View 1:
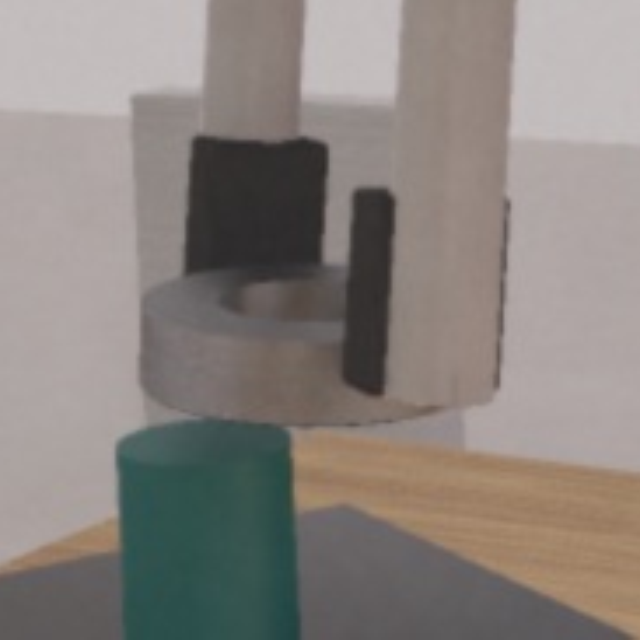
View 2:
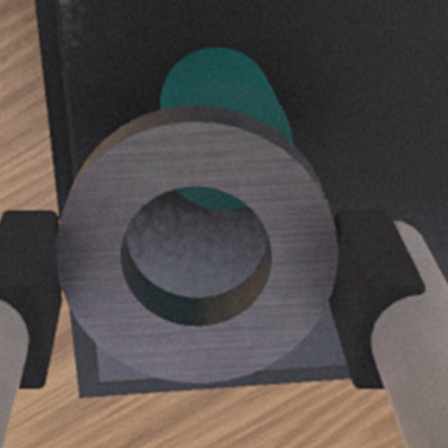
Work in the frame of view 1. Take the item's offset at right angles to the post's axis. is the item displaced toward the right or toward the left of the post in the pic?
toward the right
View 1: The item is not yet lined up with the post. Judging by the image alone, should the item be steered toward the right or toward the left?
Toward the left
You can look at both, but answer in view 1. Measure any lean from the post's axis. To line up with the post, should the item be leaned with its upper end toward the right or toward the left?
Its upper end should be leaned toward the left.
